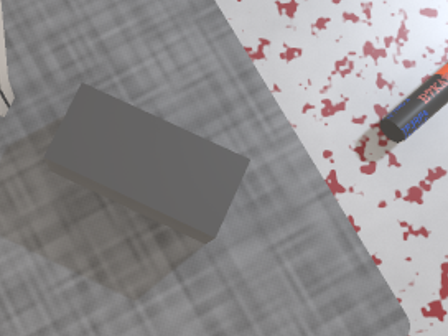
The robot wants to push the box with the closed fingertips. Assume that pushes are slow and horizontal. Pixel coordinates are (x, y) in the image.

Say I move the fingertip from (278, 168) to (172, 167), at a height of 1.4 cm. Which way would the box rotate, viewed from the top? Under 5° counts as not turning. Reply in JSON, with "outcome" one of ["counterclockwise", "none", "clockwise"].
{"outcome": "none"}

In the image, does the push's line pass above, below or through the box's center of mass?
Through it

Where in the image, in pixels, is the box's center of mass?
(145, 165)

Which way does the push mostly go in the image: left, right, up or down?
left
